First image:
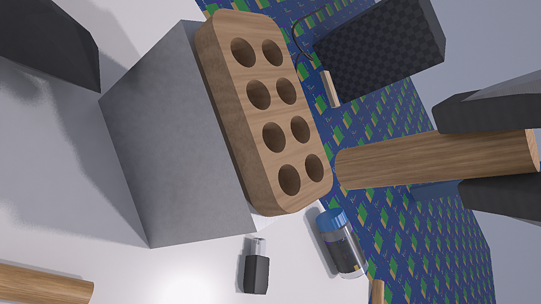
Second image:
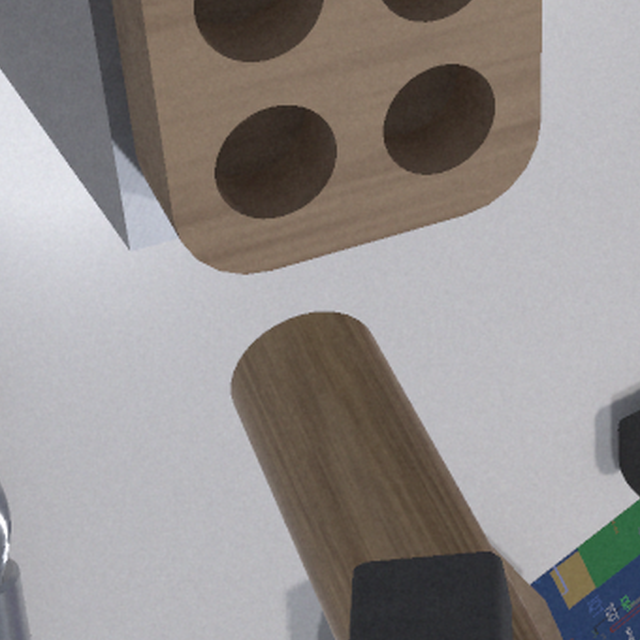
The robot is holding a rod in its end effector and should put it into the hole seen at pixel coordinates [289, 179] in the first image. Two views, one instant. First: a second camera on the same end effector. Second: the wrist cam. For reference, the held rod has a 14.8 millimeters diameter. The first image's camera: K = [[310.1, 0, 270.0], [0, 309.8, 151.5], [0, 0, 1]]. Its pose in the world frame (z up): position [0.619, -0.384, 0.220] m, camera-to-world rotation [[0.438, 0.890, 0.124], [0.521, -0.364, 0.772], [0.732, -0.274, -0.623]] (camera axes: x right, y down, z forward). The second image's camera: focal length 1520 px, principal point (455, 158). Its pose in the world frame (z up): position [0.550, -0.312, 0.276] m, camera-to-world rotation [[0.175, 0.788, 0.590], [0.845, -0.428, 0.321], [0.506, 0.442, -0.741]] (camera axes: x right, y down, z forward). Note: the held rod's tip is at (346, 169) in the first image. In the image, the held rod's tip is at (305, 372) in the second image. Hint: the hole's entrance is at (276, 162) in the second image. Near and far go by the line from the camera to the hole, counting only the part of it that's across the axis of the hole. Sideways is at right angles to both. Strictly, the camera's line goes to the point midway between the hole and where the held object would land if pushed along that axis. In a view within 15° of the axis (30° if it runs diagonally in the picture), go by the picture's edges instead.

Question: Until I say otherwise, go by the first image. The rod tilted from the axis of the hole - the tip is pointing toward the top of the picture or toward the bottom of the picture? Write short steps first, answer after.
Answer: Tip at (346, 169)
50 mm back along its center line: (521, 142)
If it were straight, that would be at (517, 125)
The difference has a component of 17.5 px toward the bottom of the picture
At about 4.11 px/mm, that's 17.5 / 4.11 = 4.3 mm
Its rear end leans asin(4.3 / 50) = 5° that way, so its tip points toward the top of the picture
Final answer: Up
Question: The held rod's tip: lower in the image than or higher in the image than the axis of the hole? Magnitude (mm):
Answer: 1.7 mm lower
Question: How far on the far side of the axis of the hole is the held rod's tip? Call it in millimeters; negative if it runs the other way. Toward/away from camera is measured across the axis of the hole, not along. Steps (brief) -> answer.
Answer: The first image: tip at (346, 169), hole at (289, 179)
The second image: tip at (305, 372), hole at (276, 162)
Let g be the gap along the axis, d the offset away from the first image's camera, and s the offset downward in the first image
s ≈ 1.7 mm
In the first image it looks 20.8 mm out along the axis: 0.75 g + 0.66 d - 0.01 s = 20.8
In the second image it looks -9.7 mm across the axis (right is positive): 0.84 d - 0.54 s = -9.7
Solving: g = 37.0 mm, d = -10.5 mm
Final answer: -10.5
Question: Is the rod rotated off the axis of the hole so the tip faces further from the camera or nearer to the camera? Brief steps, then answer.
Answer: If it were straight, the rod would be seen about 59° from end-on
It's seen about 57° from end-on
Its rear end leans 59 - 57 = 2° nearer to the camera, so its tip points further from the camera
Final answer: Further
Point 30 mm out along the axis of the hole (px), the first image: (344, 165)
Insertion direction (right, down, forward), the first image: [-0.68, 0.26, 0.69]
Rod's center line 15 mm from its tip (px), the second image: (358, 480)
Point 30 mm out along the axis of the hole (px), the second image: (376, 299)
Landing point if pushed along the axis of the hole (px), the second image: (191, 187)
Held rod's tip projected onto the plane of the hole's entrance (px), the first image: (275, 187)
